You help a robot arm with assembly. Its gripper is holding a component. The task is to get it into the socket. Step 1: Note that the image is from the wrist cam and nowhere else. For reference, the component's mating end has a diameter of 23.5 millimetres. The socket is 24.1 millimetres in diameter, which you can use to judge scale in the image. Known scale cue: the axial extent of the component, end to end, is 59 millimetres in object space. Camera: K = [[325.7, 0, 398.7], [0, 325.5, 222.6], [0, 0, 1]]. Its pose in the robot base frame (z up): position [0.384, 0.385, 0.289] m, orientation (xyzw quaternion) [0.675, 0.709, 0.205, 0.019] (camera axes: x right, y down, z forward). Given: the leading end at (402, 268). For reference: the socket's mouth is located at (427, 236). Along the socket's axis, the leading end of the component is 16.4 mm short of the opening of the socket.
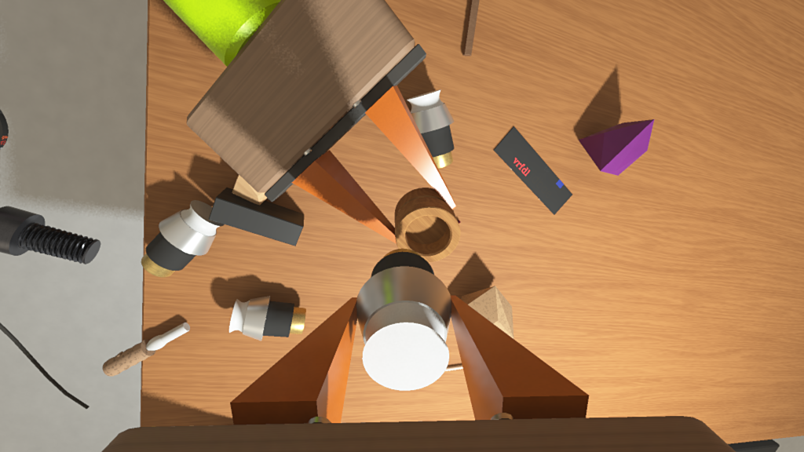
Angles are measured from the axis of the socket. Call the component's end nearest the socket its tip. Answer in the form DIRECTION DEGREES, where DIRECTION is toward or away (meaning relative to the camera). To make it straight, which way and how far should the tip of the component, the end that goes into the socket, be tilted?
toward 8

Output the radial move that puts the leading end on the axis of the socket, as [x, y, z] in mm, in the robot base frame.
[-9.8, 12.5, 4.6]

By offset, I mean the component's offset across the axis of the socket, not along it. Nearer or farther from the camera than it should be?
farther

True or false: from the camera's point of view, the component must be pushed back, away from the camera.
False

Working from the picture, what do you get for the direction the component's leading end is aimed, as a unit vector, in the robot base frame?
[-0.06, 0.24, -0.97]

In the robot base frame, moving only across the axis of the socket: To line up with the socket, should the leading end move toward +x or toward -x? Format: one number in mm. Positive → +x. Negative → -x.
-9.8

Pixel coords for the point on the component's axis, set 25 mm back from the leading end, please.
(403, 297)

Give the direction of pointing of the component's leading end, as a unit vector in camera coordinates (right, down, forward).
[-0.01, -0.36, 0.93]

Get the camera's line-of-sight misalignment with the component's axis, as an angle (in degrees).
29

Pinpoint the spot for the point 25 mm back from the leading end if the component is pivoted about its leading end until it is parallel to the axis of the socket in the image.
(404, 304)

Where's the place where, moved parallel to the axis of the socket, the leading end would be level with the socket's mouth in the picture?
(401, 250)
